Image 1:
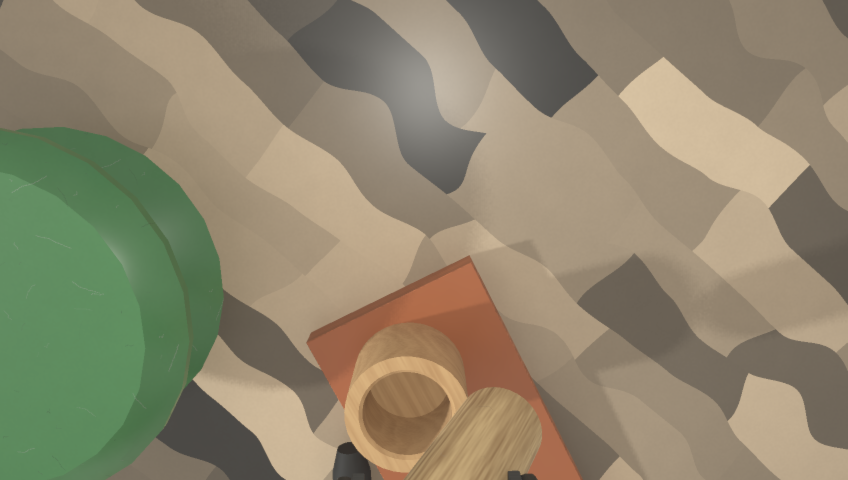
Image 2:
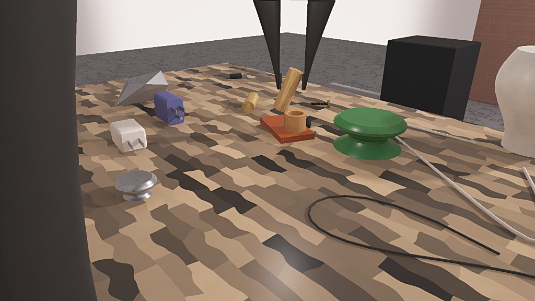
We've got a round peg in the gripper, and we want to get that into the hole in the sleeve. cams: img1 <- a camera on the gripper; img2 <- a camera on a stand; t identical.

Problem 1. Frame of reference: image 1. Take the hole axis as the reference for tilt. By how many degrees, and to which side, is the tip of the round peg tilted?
22° to the right
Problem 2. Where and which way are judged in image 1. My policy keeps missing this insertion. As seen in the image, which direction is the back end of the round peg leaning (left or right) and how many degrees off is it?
Left, 22 degrees
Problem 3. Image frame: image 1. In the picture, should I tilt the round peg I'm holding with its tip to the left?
Yes
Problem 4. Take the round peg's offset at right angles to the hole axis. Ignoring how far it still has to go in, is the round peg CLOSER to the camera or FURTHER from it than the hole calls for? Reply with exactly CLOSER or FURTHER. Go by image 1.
FURTHER
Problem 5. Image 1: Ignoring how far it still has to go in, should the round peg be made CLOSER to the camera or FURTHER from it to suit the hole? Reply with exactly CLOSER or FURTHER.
CLOSER
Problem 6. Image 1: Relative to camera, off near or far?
Far
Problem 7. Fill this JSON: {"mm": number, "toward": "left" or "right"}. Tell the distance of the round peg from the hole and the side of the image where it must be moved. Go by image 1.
{"mm": 20.8, "toward": "left"}
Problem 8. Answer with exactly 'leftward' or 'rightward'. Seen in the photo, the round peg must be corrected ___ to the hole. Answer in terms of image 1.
leftward
